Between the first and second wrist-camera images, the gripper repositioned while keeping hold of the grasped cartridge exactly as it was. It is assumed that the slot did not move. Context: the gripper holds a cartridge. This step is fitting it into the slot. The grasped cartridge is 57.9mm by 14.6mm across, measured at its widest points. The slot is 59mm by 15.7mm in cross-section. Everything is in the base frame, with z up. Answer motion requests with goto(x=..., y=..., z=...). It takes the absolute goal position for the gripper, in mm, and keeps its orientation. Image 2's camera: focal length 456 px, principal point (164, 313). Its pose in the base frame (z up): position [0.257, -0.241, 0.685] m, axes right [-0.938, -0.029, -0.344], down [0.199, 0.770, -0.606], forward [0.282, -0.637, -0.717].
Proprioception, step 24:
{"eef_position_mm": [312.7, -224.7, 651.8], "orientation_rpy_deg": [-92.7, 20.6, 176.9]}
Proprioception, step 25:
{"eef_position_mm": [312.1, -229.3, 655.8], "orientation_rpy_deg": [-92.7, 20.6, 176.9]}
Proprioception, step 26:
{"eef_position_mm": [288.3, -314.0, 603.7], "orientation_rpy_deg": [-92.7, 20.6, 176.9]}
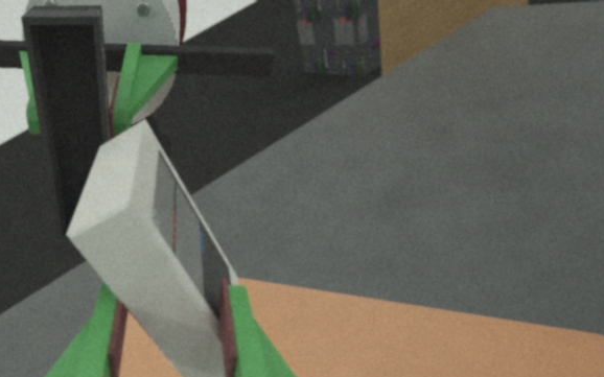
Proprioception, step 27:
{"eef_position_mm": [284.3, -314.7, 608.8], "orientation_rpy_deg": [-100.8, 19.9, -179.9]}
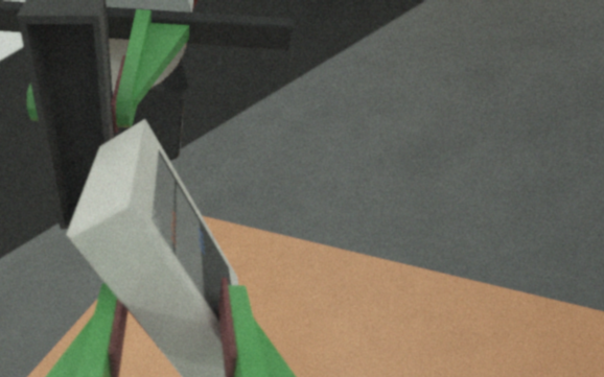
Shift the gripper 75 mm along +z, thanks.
goto(x=284.3, y=-314.7, z=683.8)
